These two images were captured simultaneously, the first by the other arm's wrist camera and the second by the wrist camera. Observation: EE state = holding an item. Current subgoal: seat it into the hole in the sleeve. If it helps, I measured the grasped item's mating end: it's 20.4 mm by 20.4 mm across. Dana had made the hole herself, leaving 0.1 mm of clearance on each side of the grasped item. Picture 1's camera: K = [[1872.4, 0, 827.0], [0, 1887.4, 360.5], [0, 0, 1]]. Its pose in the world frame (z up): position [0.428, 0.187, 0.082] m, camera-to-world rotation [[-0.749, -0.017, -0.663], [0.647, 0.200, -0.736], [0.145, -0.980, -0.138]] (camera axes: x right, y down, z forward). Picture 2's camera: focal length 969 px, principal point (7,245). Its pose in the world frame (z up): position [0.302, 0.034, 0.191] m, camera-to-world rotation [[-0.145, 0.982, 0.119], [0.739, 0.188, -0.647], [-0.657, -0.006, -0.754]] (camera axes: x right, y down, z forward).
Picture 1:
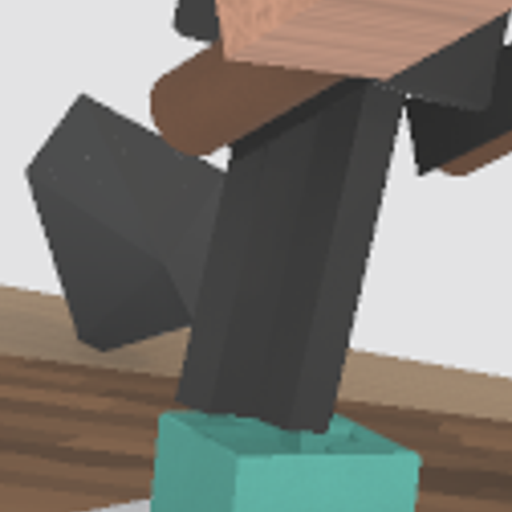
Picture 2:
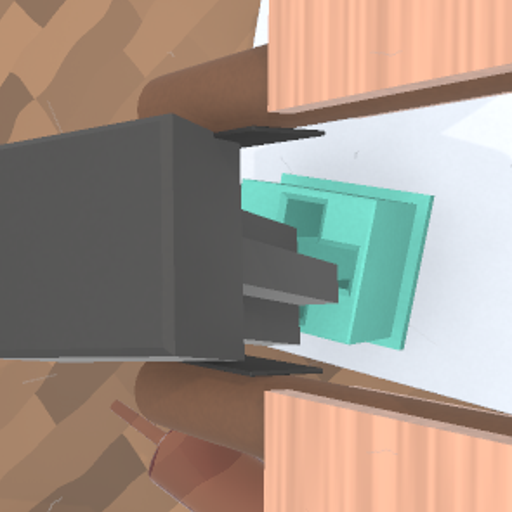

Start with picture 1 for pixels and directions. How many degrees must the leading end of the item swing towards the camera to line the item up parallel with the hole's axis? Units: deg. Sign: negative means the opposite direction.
-2
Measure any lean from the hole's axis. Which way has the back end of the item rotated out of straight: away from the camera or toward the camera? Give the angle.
Away from the camera, 2°
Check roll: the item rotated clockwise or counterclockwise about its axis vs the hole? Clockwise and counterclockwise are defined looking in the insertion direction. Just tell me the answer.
counterclockwise
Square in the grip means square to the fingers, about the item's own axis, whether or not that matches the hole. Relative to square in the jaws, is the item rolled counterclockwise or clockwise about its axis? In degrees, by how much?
counterclockwise, 5°
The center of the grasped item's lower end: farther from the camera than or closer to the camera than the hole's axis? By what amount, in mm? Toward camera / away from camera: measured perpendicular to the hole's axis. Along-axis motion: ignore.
closer, 2.1 mm
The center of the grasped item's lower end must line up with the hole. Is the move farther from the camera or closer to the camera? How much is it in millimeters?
farther, 2.1 mm
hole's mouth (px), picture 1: (290,432)
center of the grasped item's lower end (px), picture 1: (255,412)
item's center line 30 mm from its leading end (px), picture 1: (306,185)
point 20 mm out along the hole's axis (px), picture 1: (306,282)
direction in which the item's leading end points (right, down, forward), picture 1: [-0.24, 0.97, 0.07]
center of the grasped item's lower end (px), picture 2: (280,287)
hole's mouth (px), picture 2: (292,258)
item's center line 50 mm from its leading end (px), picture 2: (129,254)
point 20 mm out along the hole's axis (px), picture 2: (238,259)
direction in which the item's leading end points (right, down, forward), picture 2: [0.63, 0.12, 0.77]
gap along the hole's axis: 2.7 mm
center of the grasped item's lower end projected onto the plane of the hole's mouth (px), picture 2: (287,286)
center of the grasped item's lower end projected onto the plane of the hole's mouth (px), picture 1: (252,432)
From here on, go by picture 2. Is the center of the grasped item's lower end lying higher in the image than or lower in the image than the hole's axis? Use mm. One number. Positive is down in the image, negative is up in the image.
5.0
